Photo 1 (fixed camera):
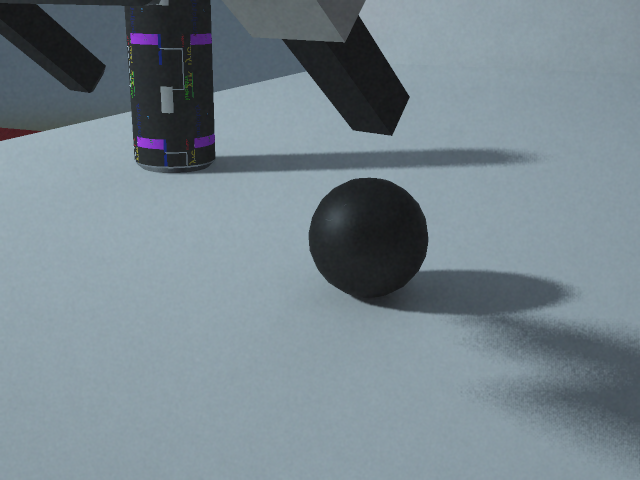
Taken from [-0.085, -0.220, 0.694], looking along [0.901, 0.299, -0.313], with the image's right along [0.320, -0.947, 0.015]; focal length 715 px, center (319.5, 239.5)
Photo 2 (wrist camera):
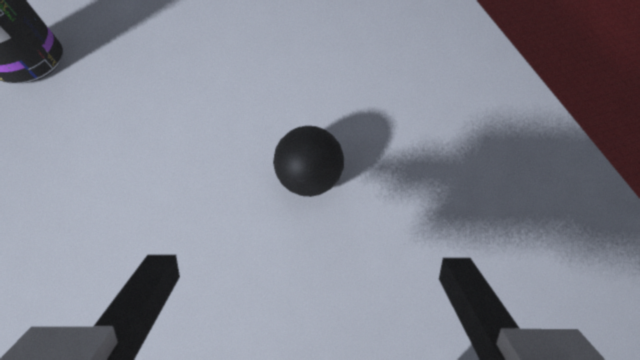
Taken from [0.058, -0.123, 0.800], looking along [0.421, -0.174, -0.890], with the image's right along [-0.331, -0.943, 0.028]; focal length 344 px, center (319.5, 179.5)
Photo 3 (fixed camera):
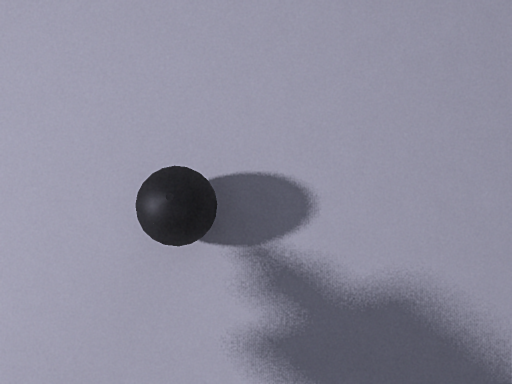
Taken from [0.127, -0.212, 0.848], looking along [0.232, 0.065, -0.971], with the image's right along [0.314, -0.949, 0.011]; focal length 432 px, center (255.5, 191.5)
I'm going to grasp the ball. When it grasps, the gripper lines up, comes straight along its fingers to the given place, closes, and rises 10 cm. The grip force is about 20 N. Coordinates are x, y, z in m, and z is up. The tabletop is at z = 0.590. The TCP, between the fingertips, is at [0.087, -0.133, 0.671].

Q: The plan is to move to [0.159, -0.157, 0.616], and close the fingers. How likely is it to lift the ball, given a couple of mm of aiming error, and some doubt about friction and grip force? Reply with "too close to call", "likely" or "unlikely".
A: likely

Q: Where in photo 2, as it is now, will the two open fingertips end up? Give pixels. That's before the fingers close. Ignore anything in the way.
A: [231, 160] and [388, 163]

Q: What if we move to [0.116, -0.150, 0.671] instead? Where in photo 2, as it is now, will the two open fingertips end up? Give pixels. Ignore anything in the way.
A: [210, 183] and [442, 186]

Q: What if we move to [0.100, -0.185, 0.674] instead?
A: [303, 188] and [538, 191]

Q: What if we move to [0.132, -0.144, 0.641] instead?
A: [208, 186] and [397, 189]

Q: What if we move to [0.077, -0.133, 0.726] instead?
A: [102, 247] and [544, 251]

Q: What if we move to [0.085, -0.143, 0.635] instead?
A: [228, 279] and [434, 281]

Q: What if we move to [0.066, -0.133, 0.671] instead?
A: [189, 319] and [467, 321]

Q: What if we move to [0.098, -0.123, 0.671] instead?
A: [150, 244] and [404, 246]

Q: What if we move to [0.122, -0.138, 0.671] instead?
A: [179, 180] and [410, 183]
